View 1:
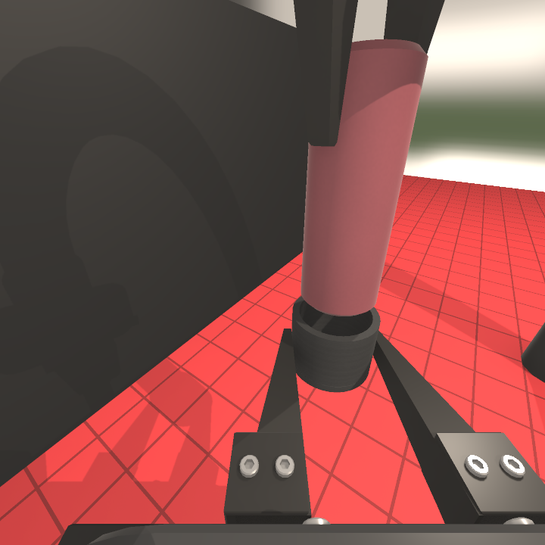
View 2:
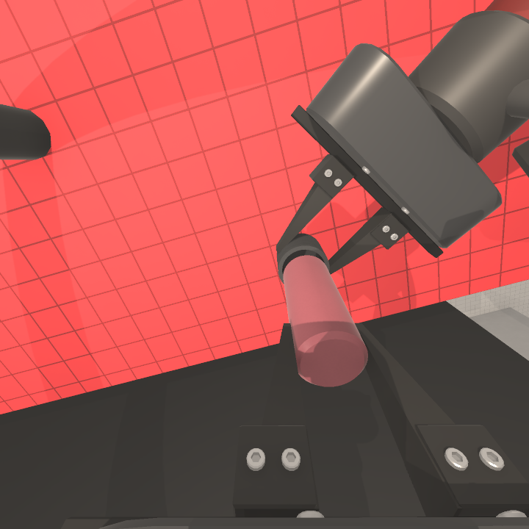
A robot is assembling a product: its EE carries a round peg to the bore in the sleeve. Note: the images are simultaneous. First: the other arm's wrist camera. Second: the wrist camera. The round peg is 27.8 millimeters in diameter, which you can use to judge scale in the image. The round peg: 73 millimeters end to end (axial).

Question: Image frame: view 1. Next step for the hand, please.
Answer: It's lined up and straight, so slide it straight in.
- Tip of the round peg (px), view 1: (337, 297)
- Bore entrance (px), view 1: (335, 311)
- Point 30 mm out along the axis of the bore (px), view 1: (344, 239)
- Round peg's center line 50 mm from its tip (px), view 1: (355, 153)
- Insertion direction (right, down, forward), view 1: [0.00, 0.88, 0.47]
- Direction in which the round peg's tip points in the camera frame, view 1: [0.00, 0.89, 0.46]
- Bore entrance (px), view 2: (303, 269)
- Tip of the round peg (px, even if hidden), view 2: (305, 274)
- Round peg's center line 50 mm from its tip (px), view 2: (320, 324)
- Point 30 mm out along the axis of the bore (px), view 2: (311, 293)
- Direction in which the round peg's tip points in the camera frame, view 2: [0.00, -0.42, 0.91]
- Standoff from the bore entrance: 6.7 mm
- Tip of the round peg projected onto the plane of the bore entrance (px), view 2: (303, 269)
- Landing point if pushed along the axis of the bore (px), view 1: (335, 311)
